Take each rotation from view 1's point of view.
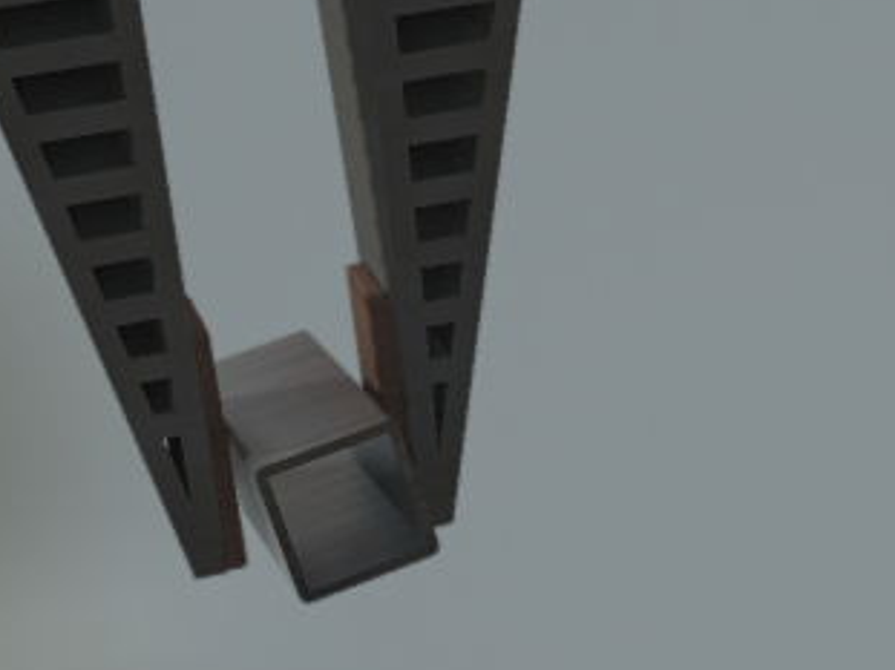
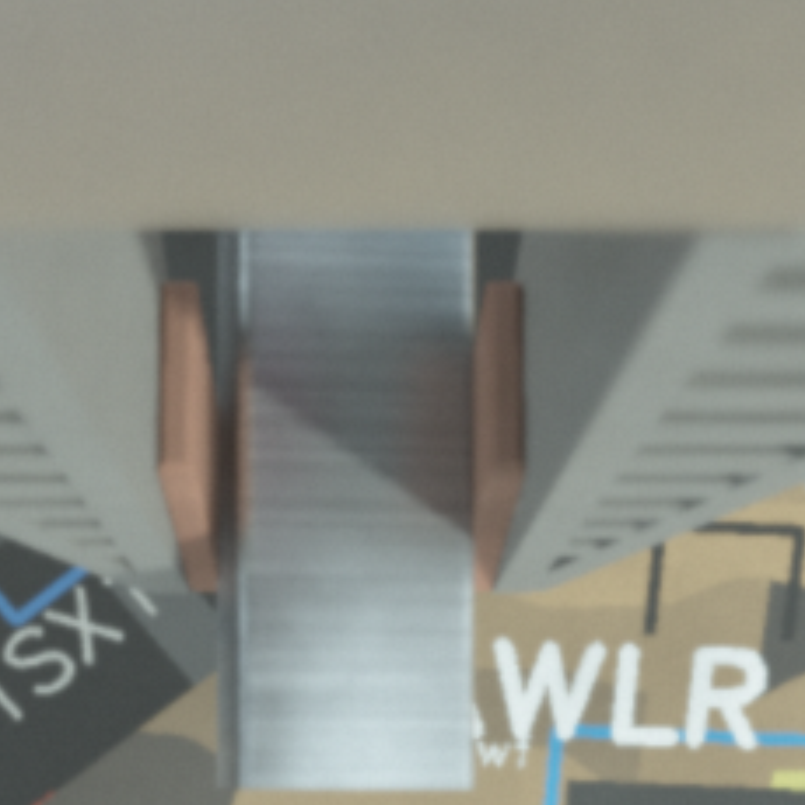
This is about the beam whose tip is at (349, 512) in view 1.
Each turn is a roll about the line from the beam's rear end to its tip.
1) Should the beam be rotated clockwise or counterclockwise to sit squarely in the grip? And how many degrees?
9.2 degrees clockwise

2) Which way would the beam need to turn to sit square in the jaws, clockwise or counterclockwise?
clockwise

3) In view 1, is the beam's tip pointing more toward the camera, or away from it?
toward
